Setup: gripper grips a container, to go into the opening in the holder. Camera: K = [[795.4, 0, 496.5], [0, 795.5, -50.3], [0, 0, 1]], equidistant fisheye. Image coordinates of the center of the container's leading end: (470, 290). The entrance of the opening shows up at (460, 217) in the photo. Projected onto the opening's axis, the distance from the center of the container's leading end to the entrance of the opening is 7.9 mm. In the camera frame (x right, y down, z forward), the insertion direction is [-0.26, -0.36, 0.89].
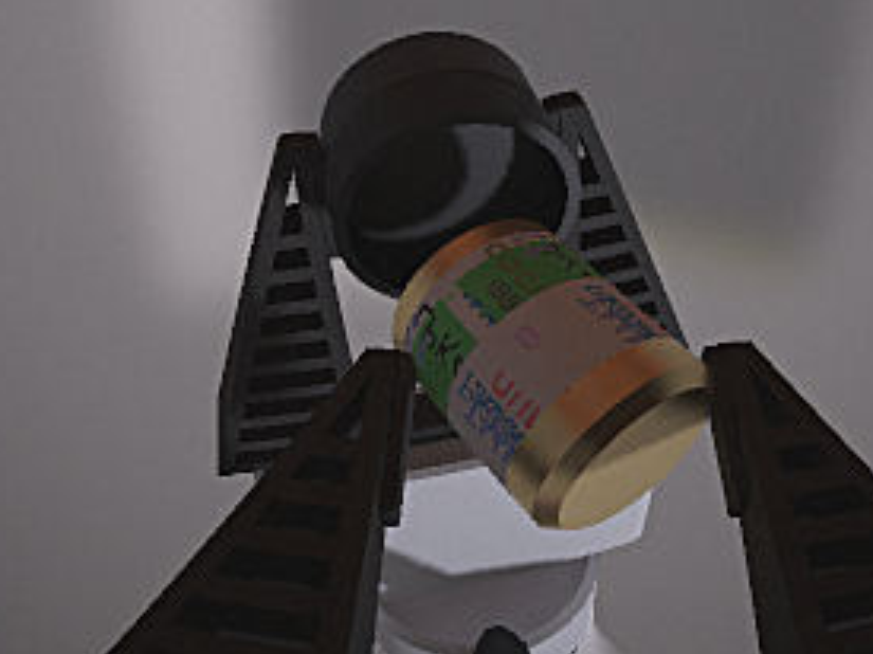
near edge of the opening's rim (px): (432, 131)
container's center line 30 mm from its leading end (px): (614, 438)
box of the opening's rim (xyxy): [346, 124, 567, 295]
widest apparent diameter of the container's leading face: 163 px
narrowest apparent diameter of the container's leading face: 96 px
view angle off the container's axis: 54 degrees
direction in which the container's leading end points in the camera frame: [-0.56, -0.31, 0.77]
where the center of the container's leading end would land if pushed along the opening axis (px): (457, 251)
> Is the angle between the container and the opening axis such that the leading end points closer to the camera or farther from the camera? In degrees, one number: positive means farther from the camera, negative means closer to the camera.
-4
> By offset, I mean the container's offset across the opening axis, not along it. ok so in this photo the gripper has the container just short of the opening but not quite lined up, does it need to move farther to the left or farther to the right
farther to the right
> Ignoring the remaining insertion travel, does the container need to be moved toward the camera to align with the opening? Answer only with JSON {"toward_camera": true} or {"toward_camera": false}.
{"toward_camera": true}
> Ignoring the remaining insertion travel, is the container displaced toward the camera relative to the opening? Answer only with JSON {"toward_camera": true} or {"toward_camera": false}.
{"toward_camera": false}
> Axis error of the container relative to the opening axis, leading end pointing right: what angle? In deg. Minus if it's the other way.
-19
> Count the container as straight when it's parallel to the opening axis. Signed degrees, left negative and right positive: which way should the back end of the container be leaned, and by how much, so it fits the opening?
-19°
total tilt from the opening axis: 19 degrees
